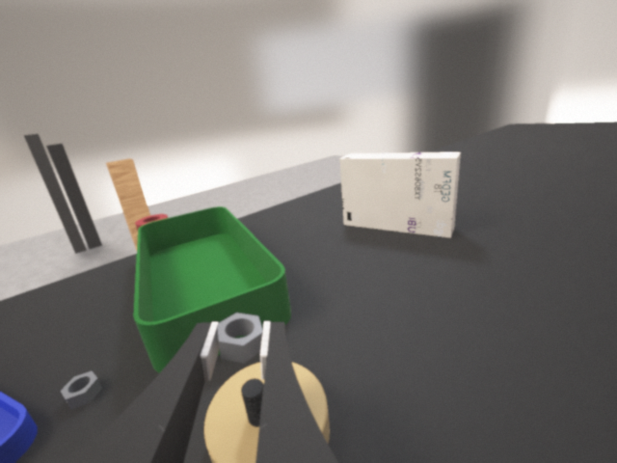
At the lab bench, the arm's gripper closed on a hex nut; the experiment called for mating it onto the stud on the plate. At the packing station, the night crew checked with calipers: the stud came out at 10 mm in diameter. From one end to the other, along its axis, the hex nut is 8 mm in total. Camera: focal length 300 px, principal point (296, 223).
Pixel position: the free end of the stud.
(252, 387)

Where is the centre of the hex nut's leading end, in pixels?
(241, 345)

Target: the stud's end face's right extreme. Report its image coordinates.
(263, 383)

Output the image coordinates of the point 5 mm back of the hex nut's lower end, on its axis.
(240, 335)

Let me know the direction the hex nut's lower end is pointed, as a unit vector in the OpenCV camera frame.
[-0.01, 0.93, 0.37]

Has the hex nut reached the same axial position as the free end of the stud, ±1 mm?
No

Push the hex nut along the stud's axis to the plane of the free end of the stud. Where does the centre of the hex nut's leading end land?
(251, 391)

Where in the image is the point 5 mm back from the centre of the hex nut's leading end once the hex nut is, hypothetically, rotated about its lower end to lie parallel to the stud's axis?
(238, 335)

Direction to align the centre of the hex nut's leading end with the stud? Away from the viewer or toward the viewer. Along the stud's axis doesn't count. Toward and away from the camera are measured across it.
Away

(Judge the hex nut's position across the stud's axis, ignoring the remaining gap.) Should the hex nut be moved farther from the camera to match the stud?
Yes

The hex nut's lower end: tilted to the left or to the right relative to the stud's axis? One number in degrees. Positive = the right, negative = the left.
-7

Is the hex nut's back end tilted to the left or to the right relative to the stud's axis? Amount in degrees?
7° right
